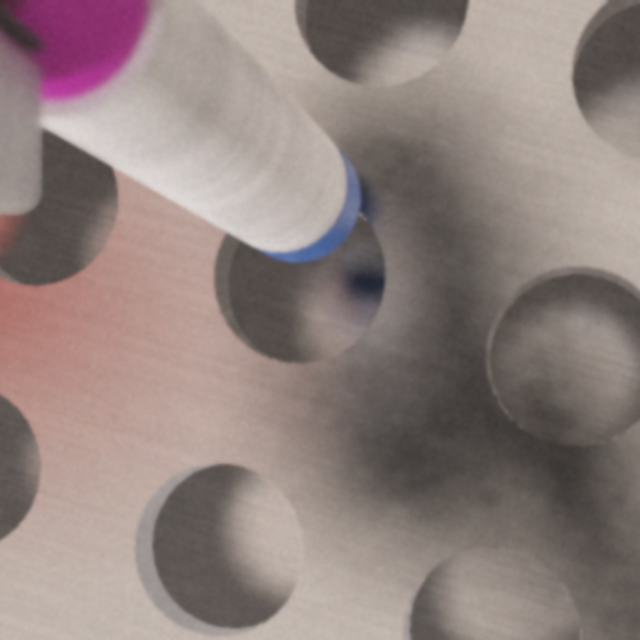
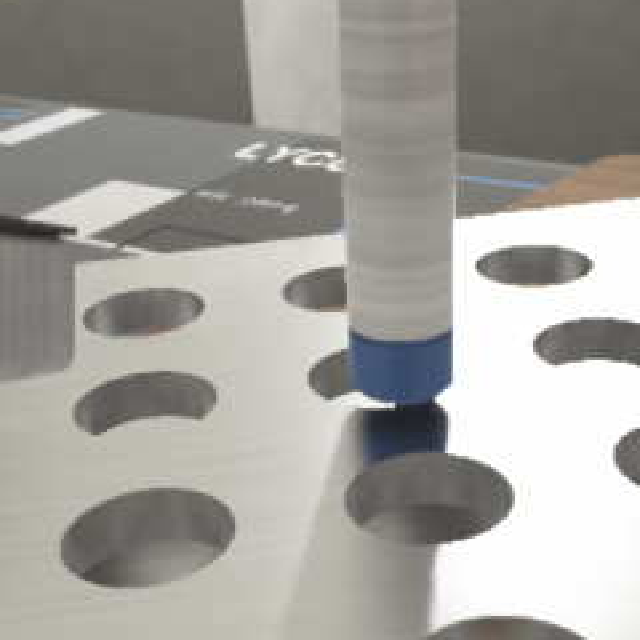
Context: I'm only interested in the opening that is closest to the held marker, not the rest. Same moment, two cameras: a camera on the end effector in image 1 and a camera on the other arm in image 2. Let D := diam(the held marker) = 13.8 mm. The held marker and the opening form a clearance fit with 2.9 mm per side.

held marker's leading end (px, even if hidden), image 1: (300, 200)
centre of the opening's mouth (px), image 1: (298, 276)
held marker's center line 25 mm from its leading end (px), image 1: (243, 155)
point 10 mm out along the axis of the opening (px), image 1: (282, 265)
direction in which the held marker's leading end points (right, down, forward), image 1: [0.19, 0.00, 0.98]
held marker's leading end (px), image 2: (401, 384)
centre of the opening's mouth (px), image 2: (377, 373)
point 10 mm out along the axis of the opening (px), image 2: (374, 307)
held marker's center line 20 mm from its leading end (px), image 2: (399, 241)
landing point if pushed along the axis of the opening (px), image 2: (402, 398)
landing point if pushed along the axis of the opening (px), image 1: (303, 203)
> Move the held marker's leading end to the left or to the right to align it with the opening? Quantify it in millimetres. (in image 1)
0.5 mm left
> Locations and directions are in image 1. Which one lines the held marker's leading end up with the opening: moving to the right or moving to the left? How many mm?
0.5 mm left
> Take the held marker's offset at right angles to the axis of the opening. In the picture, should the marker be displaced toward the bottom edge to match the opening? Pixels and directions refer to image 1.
Yes
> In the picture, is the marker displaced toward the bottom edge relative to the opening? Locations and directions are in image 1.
No
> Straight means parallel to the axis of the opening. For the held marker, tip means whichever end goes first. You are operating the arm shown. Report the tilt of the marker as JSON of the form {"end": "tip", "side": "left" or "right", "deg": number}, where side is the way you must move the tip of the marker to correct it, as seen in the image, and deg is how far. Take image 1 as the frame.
{"end": "tip", "side": "left", "deg": 2}
